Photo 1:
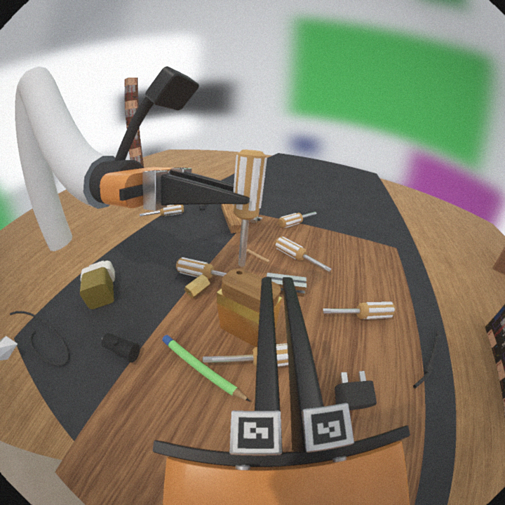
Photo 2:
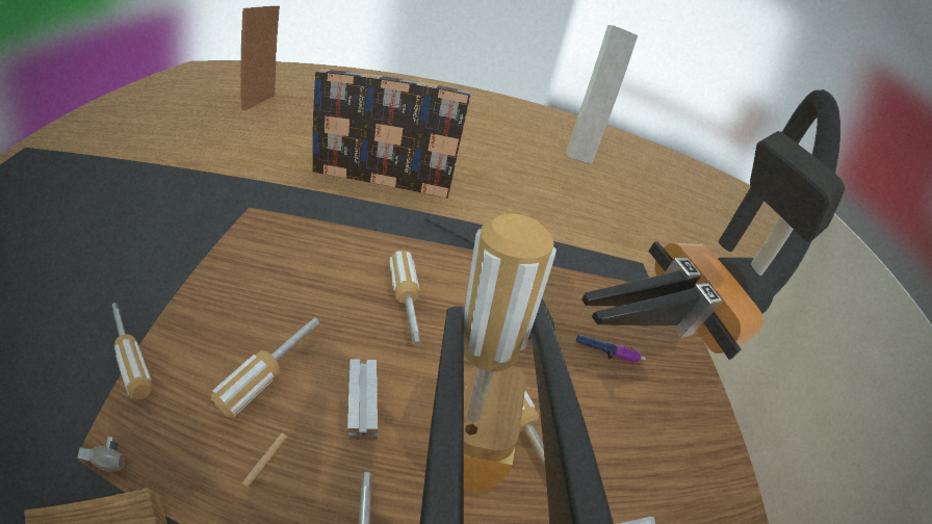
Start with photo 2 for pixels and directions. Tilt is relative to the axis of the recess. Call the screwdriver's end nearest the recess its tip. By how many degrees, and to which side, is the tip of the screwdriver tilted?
3° to the left

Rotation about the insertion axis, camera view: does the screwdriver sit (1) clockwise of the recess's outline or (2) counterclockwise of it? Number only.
2

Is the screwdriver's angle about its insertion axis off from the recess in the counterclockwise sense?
Yes.

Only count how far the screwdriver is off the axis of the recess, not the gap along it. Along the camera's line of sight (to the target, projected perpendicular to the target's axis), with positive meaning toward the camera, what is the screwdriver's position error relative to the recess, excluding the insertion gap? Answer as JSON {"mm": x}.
{"mm": -1.8}

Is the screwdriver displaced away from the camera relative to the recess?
Yes

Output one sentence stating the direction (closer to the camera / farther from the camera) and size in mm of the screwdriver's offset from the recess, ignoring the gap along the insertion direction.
The screwdriver is 1.8 mm farther from the camera.
